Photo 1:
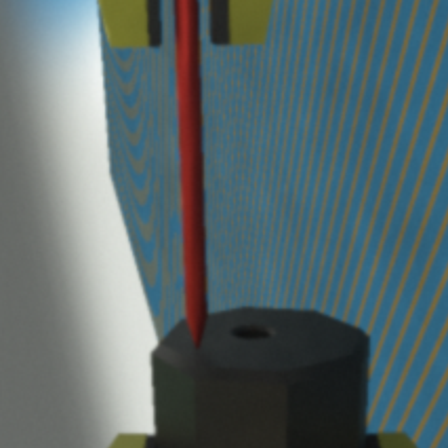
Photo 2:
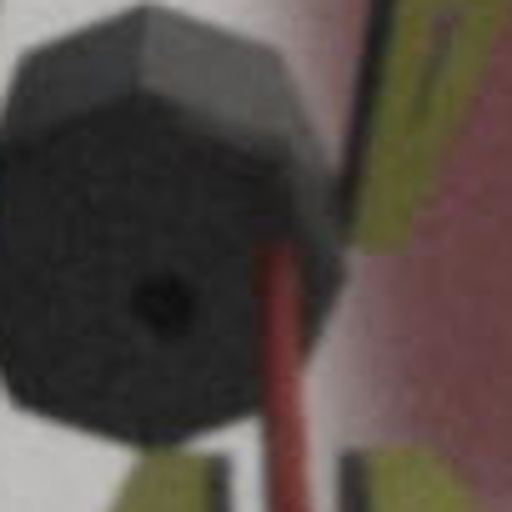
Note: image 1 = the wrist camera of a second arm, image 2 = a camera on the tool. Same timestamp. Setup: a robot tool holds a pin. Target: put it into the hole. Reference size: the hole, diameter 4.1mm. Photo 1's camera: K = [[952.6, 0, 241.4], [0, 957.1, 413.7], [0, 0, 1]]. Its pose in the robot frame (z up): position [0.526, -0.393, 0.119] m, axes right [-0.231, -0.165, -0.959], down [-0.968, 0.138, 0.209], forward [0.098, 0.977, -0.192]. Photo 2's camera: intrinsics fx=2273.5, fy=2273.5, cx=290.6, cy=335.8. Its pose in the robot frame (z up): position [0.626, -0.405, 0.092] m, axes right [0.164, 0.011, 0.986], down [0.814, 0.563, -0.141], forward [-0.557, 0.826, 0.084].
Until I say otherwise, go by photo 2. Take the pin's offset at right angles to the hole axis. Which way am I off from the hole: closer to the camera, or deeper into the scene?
Closer to the camera.
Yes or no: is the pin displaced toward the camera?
Yes
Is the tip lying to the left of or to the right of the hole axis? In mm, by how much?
Right, 6.8 mm
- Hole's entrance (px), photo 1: [252, 331]
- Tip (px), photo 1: [197, 348]
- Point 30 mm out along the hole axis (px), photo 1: [250, 42]
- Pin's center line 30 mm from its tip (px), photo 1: [187, 44]
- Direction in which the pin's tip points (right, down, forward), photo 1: [0.01, 0.92, 0.39]
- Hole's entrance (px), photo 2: [160, 309]
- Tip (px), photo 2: [270, 237]
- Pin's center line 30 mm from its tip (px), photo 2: [285, 473]
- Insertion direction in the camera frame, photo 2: [-0.03, -0.42, 0.91]
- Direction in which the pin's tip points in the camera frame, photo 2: [-0.03, -0.42, 0.91]
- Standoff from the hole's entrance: 0.1 mm
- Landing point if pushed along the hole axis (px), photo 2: [270, 236]
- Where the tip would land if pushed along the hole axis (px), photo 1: [197, 350]
